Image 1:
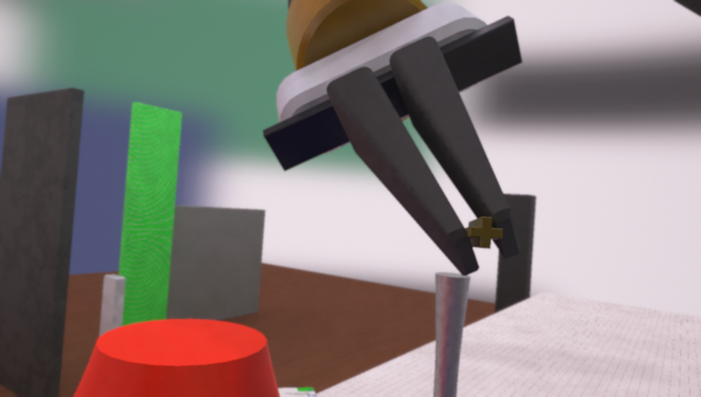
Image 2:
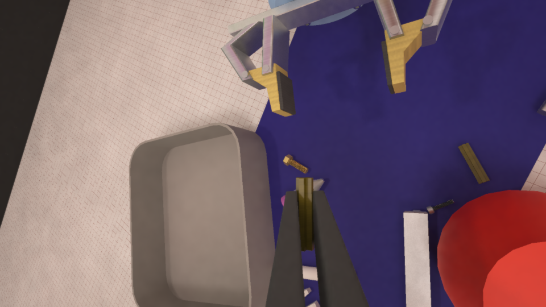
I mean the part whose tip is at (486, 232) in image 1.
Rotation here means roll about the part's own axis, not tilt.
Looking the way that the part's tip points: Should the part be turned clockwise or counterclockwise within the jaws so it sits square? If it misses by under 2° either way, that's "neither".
clockwise
